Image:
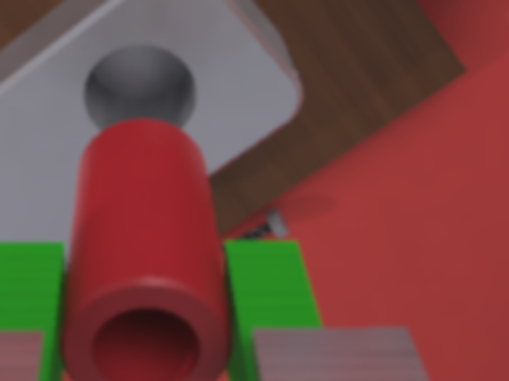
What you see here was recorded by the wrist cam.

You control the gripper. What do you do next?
It's lined up and straight, so push it straight in.
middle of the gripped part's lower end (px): [142, 175]
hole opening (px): [140, 96]
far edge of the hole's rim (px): [141, 144]
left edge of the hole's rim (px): [83, 97]
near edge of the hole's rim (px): [139, 44]
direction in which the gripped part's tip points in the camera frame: [-0.02, -0.38, 0.93]
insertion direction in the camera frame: [-0.02, -0.38, 0.93]
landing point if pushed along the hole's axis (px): [140, 95]
